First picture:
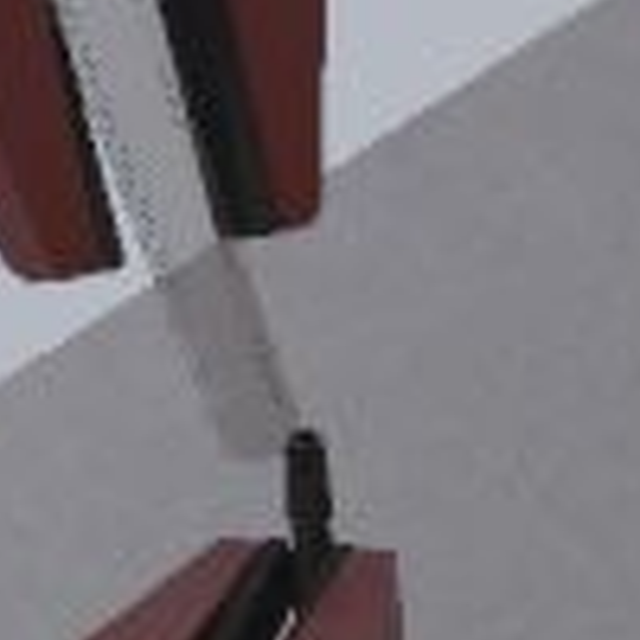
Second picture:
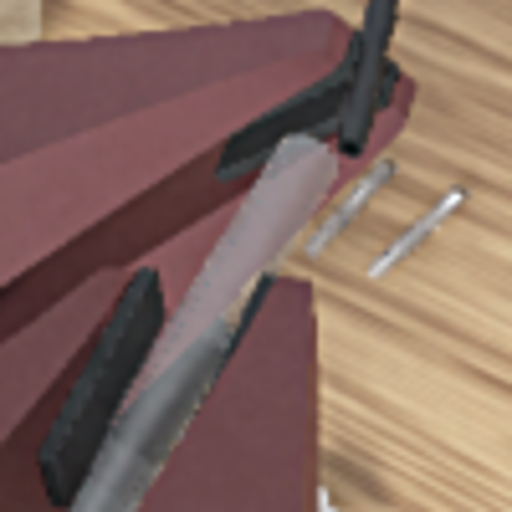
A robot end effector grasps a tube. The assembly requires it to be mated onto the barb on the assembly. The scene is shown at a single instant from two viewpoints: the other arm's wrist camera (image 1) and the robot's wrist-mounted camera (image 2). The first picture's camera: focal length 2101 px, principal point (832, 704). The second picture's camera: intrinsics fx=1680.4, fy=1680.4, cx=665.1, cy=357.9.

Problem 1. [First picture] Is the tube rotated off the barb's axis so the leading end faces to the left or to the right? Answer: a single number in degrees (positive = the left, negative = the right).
-12

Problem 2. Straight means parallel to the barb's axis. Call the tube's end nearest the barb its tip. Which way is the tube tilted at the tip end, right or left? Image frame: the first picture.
Right

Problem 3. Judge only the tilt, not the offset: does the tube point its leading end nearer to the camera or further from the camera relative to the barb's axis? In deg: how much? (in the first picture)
further, 12°

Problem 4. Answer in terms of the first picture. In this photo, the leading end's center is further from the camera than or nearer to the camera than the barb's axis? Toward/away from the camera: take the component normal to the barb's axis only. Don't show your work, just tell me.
nearer

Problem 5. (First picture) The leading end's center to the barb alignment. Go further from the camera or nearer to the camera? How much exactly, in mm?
further, 2.2 mm

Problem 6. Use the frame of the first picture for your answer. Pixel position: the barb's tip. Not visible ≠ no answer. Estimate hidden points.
(303, 437)

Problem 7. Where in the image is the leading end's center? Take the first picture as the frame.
(260, 438)

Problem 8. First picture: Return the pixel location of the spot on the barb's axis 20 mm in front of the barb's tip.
(285, 193)

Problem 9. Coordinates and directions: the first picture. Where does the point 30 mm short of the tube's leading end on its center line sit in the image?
(136, 95)

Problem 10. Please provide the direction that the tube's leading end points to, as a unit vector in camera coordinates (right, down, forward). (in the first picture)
[0.09, 0.70, 0.71]

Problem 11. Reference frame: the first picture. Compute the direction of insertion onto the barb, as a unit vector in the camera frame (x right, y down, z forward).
[-0.06, 0.86, 0.51]

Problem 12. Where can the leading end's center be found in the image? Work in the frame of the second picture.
(312, 154)

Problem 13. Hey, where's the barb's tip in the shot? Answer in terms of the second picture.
(350, 148)

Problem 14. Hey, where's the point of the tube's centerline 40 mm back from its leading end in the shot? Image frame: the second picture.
(126, 457)

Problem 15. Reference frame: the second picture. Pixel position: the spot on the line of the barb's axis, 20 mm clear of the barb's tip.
(317, 292)

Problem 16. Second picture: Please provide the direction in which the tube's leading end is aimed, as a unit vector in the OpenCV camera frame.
[0.34, -0.80, 0.50]

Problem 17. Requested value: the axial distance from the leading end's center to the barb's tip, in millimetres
1.0 mm

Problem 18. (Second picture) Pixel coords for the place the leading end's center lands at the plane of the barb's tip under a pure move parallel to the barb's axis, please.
(314, 147)

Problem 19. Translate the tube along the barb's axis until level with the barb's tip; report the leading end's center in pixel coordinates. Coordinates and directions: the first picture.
(261, 450)
